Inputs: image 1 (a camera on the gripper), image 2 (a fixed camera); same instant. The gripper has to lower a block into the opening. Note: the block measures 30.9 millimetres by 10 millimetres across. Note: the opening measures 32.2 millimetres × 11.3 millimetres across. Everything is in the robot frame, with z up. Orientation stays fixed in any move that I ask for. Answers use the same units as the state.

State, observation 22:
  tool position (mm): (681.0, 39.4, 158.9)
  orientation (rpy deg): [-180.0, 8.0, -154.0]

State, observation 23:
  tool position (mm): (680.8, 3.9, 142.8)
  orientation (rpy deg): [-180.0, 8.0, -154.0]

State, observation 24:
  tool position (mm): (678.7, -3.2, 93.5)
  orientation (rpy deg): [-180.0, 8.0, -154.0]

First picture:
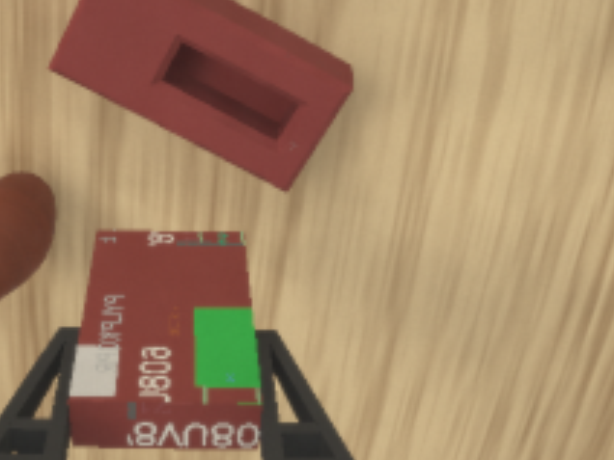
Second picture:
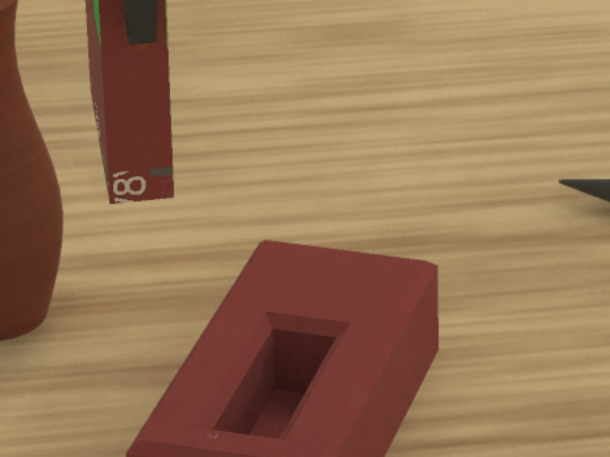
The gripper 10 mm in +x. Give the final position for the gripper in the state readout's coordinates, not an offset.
(688.7, -3.2, 93.5)
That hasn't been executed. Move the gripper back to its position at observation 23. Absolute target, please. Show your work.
Now at (678.7, -3.2, 93.5)
Move by (2.1, 7.1, 49.3)
x: 678.7 + 2.1 = 680.8
y: -3.2 + 7.1 = 3.9
z: 93.5 + 49.3 = 142.8
Final answer: (680.8, 3.9, 142.8)
